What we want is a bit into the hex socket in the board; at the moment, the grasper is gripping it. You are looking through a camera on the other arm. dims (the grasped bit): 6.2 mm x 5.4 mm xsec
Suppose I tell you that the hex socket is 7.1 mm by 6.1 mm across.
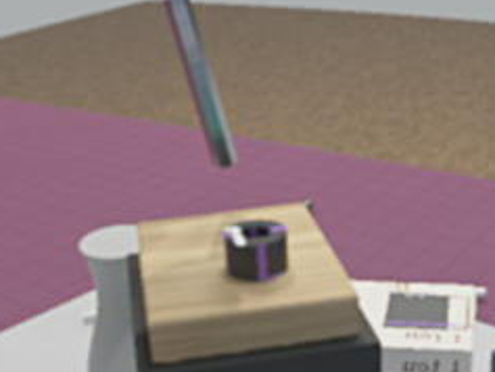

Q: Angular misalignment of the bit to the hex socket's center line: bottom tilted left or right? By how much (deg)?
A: 12° right
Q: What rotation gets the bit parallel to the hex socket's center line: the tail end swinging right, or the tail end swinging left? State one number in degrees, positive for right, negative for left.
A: 12
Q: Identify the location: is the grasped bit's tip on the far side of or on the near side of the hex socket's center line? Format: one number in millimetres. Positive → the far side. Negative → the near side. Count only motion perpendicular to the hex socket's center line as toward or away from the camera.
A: 36.2
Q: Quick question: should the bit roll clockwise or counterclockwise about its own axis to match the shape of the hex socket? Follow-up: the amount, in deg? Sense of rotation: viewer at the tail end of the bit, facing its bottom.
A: Unclear from this view: probably between 4° clockwise and 35° counterclockwise. A closer look or another angle would help.
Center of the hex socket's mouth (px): (255, 231)
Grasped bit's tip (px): (226, 165)
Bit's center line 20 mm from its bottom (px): (203, 89)
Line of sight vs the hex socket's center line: 66°
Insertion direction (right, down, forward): [0.07, 0.93, 0.35]
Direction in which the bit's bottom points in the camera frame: [0.27, 0.90, 0.34]
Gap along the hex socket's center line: 2.7 mm
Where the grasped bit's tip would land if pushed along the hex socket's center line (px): (227, 175)
